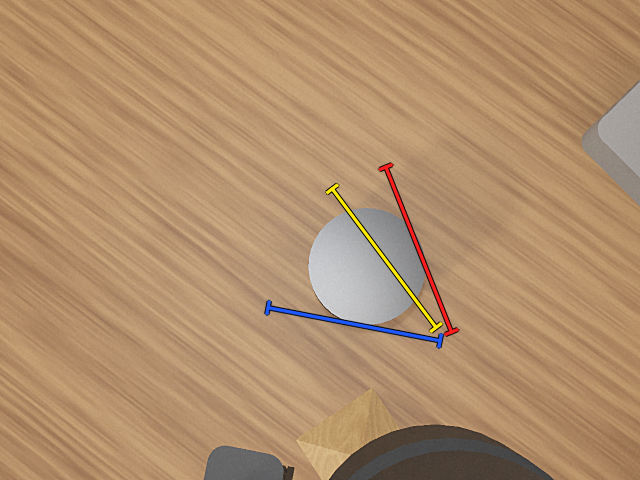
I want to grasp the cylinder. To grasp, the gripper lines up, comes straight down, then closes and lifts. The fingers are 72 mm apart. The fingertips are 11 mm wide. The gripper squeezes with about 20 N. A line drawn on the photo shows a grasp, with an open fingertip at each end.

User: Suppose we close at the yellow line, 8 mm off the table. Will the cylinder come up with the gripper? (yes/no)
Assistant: yes
